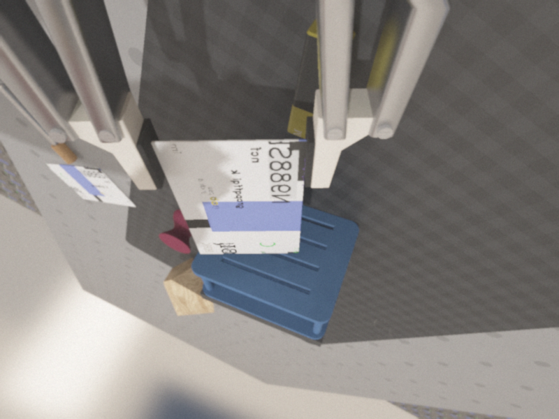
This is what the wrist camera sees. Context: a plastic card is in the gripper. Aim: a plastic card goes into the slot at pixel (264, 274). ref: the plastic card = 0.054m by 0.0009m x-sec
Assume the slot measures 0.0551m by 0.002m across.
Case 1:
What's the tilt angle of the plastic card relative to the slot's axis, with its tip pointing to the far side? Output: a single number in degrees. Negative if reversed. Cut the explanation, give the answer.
0.0
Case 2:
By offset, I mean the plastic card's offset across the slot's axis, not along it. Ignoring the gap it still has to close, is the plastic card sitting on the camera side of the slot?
No
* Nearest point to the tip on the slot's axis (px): (263, 262)
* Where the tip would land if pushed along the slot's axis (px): (251, 266)
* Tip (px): (249, 252)
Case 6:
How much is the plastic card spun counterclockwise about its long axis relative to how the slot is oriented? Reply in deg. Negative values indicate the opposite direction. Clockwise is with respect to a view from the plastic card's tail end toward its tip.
+22.4
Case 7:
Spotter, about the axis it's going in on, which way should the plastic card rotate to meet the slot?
Clockwise
